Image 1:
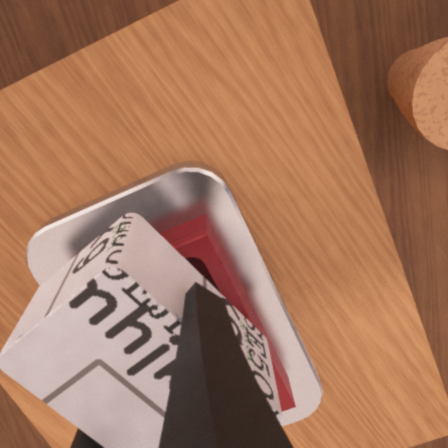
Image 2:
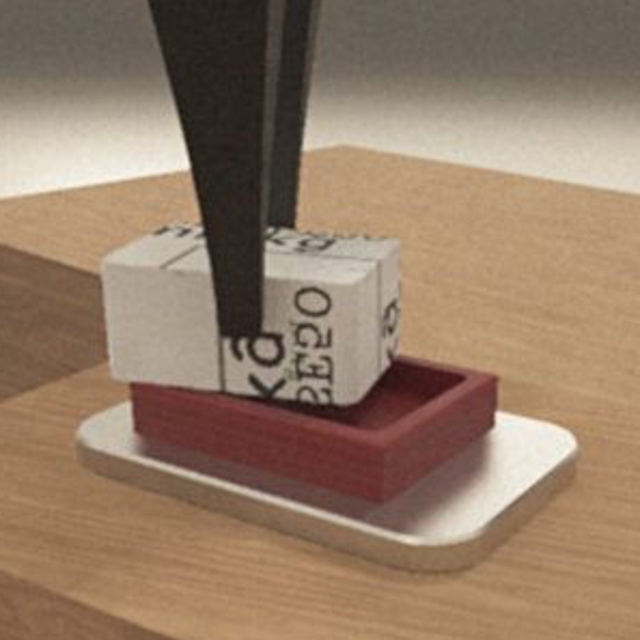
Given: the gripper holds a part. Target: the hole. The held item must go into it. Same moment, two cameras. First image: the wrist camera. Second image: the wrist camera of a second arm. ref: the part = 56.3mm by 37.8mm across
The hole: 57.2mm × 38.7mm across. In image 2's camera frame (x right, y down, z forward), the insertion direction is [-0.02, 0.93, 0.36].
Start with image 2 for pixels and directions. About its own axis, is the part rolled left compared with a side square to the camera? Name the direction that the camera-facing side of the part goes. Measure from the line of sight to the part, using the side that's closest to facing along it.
yes
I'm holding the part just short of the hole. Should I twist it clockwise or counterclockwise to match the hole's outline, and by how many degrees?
Clockwise, 16.6 degrees.
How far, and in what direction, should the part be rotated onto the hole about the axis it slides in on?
16.6 degrees clockwise
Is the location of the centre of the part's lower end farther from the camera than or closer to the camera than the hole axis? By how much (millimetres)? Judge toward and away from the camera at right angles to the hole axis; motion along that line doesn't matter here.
9 mm farther
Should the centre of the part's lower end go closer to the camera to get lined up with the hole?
yes
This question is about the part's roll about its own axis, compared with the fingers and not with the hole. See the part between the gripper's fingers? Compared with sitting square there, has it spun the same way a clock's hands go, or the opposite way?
It has spun the same way as a clock's hands, by 12.1°.
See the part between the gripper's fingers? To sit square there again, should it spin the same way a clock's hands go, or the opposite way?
It should spin the opposite way to a clock's hands, by 12.1°.
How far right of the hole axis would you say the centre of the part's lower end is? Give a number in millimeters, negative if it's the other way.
-12
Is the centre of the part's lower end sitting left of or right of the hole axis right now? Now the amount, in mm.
12 mm left
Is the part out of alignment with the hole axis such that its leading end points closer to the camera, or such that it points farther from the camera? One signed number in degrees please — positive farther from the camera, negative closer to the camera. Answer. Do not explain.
0.5
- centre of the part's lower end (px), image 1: x=155, y=318
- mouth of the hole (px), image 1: x=180, y=356
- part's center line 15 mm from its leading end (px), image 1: x=149, y=357
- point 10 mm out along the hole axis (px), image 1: x=178, y=383
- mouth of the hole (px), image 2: x=316, y=376
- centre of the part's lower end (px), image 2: x=260, y=362
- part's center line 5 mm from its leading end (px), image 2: x=259, y=341
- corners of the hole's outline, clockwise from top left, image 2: x=156, y=377, x=267, y=331, x=473, y=376, x=377, y=433
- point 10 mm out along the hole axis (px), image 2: x=315, y=333
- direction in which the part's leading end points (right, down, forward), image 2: [-0.01, 0.93, 0.37]
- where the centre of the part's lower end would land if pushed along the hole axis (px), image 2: x=260, y=364
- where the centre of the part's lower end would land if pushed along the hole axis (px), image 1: x=155, y=317
